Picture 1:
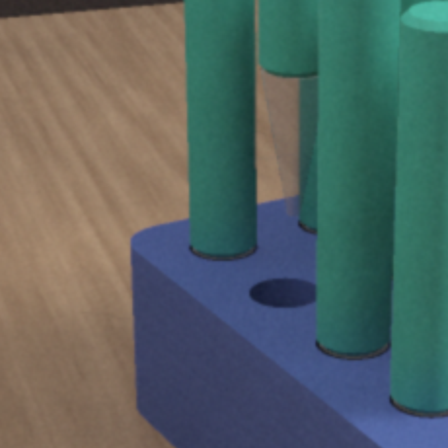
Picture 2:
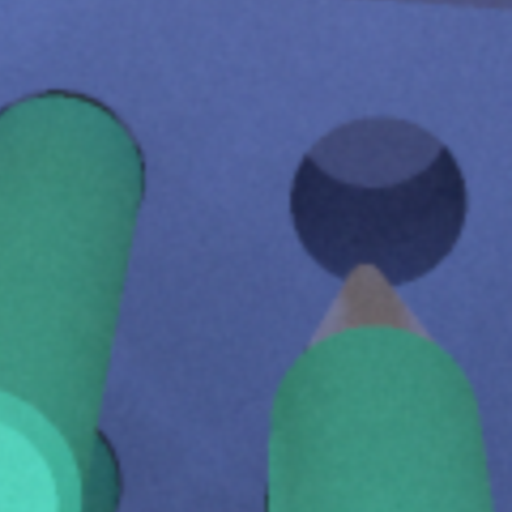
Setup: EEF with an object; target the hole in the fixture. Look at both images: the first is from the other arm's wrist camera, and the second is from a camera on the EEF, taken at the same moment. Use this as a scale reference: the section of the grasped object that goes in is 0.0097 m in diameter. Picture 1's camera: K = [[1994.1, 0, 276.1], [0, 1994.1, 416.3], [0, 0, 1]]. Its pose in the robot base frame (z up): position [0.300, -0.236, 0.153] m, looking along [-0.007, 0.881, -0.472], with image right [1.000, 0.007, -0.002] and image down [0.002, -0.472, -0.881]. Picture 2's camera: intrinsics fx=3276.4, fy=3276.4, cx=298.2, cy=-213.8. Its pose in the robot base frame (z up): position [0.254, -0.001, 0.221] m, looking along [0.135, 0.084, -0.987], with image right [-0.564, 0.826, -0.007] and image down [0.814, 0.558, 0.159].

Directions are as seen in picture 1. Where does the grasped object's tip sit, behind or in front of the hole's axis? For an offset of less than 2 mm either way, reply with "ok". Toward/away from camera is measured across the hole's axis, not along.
ok

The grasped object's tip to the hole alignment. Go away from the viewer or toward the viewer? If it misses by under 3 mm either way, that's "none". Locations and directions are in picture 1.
none

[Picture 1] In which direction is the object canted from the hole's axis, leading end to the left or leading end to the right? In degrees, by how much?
0 degrees

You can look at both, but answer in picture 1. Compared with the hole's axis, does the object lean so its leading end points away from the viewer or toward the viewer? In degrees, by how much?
1 degree toward

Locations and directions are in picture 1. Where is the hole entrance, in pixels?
[285, 292]

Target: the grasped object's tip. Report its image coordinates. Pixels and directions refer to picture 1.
[293, 213]

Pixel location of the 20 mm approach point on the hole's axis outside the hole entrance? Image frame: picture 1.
[285, 166]

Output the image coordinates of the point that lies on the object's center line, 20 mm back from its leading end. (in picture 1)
[294, 81]

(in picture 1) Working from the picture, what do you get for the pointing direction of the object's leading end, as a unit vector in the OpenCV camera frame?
[0.00, 0.89, 0.46]

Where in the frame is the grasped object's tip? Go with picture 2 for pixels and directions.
[365, 280]

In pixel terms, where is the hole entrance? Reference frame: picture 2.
[378, 202]

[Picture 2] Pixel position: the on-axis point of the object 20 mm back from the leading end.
[373, 406]

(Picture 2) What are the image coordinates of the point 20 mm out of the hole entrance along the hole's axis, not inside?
[385, 306]

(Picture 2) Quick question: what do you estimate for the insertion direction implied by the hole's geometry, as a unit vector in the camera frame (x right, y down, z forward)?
[0.01, -0.16, 0.99]

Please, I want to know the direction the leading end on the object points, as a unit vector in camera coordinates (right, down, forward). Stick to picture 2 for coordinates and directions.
[0.00, -0.17, 0.99]

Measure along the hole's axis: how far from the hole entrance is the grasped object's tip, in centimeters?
1.27 cm

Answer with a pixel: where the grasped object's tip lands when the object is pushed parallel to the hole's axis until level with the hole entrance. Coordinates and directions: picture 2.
[362, 215]

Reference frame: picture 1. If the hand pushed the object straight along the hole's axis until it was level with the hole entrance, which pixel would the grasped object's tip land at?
[293, 293]

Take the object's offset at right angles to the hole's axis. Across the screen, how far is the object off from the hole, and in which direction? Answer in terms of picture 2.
1.0 mm to the left
